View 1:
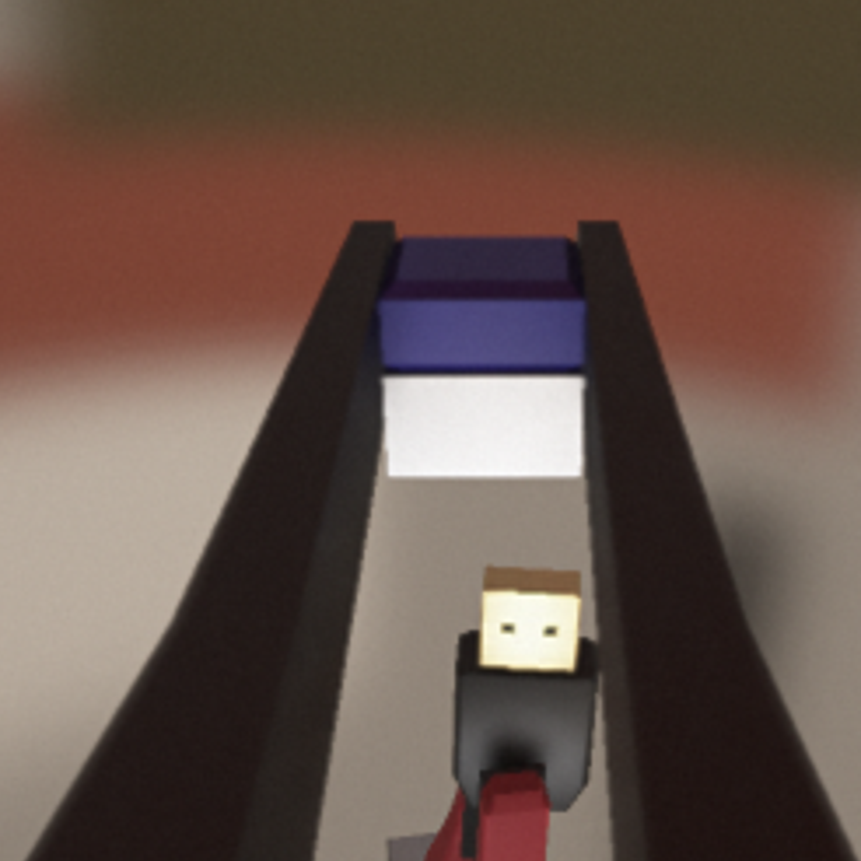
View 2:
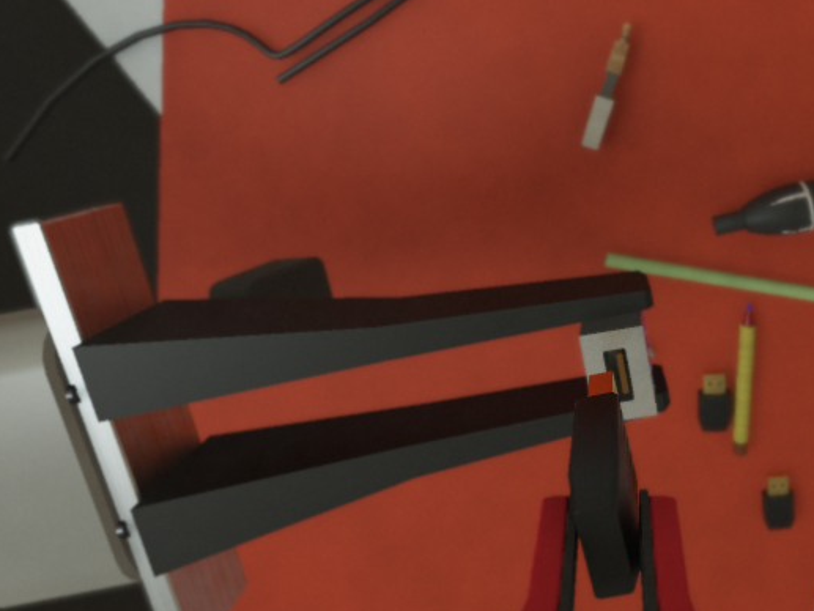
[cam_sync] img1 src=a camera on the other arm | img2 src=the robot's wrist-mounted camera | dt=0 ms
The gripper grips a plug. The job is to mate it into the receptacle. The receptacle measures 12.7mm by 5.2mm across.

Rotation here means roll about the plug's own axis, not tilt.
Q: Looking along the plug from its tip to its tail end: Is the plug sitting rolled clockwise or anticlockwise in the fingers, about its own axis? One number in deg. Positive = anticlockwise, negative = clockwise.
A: -12

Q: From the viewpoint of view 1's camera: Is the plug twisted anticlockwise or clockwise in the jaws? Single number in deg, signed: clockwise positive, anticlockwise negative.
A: 12
